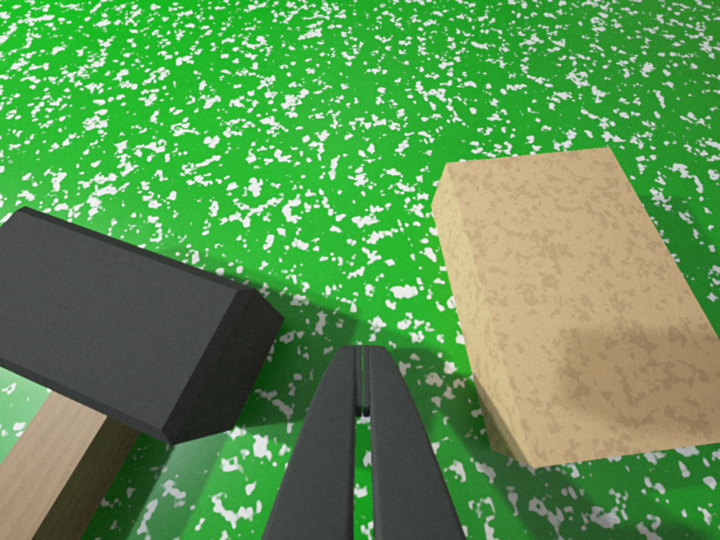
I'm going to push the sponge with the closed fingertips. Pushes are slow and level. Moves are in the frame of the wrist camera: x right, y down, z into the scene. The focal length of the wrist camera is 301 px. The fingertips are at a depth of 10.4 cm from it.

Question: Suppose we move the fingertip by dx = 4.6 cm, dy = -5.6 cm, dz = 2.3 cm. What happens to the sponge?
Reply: It slides, and turns clockwise by about 20° (seen from above).

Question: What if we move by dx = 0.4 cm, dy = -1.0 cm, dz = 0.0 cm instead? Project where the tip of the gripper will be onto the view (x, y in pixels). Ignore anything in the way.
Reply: (375, 321)

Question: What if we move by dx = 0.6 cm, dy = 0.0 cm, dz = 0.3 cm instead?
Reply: (380, 347)
